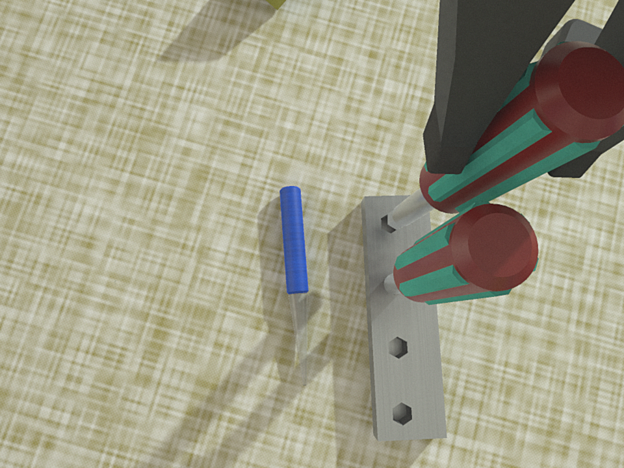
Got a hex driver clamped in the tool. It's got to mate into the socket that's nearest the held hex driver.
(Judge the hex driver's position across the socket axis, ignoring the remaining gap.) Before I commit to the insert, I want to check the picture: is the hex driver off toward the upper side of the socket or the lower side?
It's off toward the lower side in the picture.

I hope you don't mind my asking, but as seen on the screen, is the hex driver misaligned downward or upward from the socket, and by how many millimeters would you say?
Downward, 1 mm

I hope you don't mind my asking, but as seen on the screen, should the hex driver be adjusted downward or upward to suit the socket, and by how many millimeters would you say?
Upward, 1 mm

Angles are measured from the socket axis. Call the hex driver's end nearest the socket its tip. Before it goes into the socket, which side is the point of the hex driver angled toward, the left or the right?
It's angled toward the left.

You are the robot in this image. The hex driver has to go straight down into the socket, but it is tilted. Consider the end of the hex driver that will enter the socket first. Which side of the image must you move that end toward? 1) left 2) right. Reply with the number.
2
